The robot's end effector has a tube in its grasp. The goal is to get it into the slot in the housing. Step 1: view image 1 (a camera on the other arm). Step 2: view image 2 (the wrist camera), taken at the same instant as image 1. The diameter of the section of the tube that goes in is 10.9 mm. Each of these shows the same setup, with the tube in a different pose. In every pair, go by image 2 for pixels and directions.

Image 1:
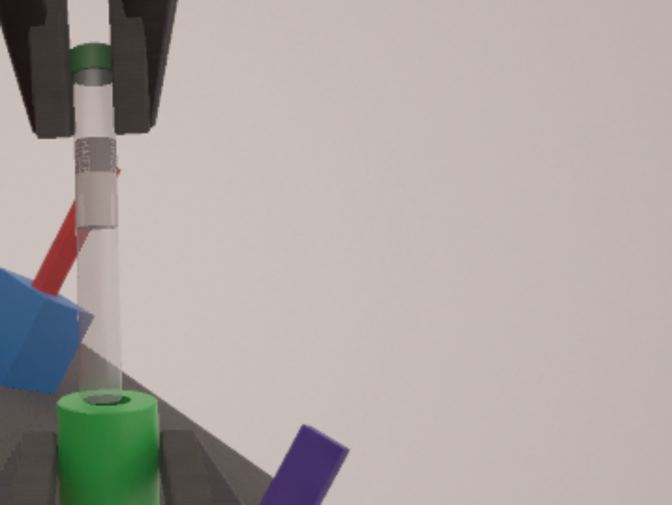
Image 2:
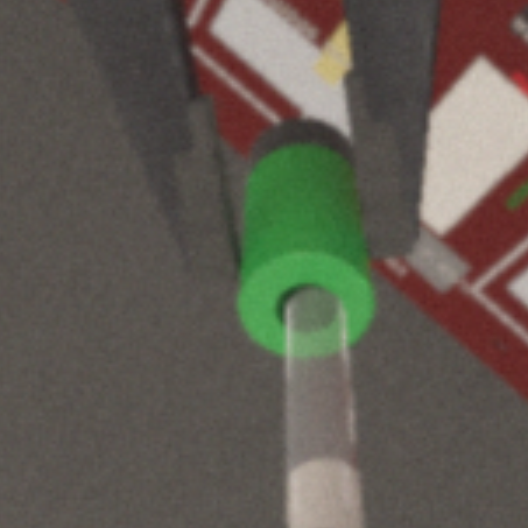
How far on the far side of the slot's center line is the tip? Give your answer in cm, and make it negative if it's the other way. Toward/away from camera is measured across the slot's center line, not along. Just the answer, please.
-0.03
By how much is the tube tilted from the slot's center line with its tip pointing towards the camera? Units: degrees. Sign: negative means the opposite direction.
0
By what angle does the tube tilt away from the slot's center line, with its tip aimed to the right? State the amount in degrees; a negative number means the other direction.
0
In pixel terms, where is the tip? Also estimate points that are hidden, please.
(314, 308)
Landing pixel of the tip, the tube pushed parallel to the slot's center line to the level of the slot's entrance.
(314, 307)
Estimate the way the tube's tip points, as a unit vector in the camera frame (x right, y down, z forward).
[-0.01, -0.64, 0.77]

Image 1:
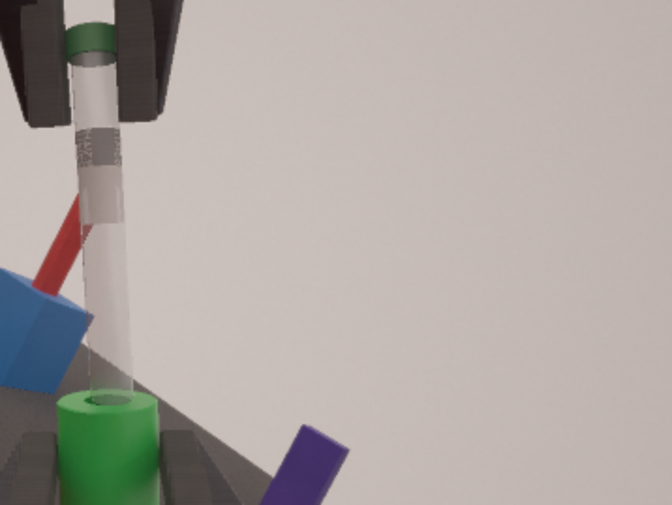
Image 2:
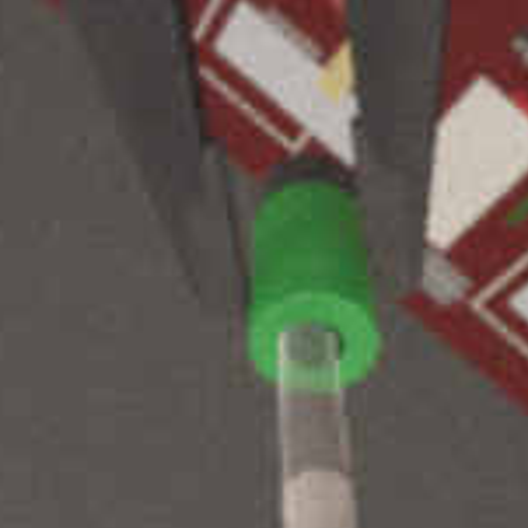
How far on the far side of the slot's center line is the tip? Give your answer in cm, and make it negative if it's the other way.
-0.19
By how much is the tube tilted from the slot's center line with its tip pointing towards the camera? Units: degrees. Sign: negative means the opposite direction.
-6
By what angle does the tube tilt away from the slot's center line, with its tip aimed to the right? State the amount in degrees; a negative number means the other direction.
-2
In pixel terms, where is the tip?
(306, 341)
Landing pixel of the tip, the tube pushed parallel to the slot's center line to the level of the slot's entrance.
(306, 338)
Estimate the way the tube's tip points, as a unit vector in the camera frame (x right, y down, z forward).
[-0.02, -0.55, 0.84]
